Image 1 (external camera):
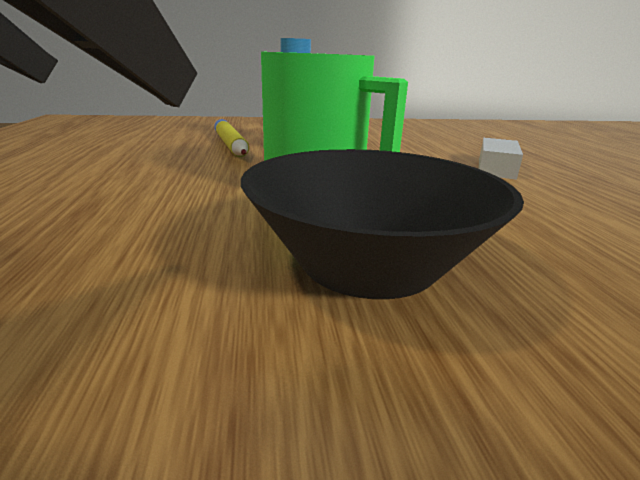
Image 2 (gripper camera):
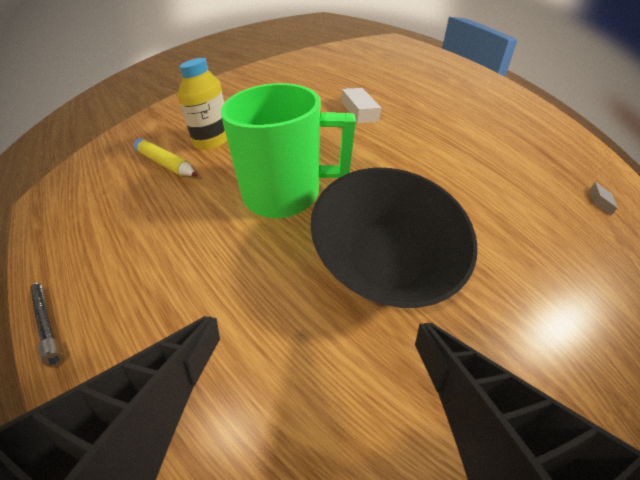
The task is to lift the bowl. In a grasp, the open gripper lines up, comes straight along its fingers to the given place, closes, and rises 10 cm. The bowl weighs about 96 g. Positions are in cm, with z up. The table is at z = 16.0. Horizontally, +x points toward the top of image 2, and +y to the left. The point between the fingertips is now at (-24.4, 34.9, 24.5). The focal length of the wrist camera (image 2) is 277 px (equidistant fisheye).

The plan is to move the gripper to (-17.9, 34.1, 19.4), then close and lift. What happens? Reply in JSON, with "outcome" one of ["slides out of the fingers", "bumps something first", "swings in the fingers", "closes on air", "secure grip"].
{"outcome": "swings in the fingers"}

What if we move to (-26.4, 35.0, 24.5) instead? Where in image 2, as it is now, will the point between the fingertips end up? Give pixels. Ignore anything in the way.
(313, 386)

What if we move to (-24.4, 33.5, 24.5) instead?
(353, 335)

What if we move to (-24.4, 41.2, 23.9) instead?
(175, 329)

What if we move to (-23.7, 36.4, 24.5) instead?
(279, 318)
